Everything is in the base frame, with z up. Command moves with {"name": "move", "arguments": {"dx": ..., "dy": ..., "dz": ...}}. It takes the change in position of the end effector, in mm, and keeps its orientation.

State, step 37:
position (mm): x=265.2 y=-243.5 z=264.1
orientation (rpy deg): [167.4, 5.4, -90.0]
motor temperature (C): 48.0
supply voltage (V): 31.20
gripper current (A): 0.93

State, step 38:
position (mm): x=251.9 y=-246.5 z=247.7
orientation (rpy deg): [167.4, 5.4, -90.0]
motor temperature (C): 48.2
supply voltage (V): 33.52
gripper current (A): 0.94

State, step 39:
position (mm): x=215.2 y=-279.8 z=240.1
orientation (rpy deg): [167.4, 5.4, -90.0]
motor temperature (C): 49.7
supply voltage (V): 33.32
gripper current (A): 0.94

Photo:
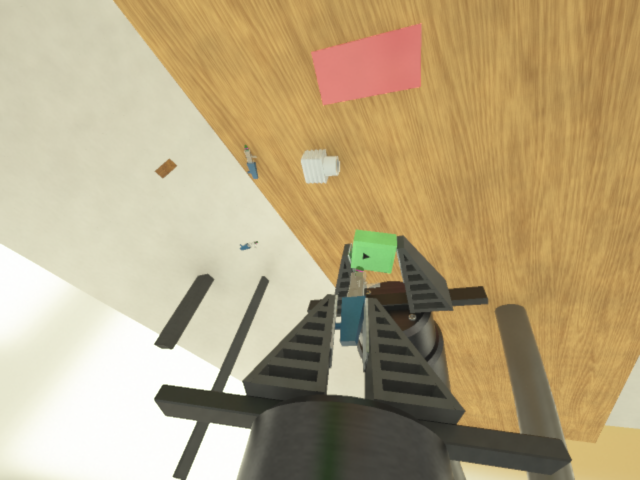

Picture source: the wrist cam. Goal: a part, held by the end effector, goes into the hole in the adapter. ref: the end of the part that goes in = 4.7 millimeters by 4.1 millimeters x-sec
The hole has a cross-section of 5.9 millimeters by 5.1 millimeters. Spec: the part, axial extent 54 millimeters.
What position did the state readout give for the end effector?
x=215.2 y=-279.8 z=240.1
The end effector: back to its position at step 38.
{"name": "move", "arguments": {"dx": 36.7, "dy": 33.3, "dz": 7.6}}
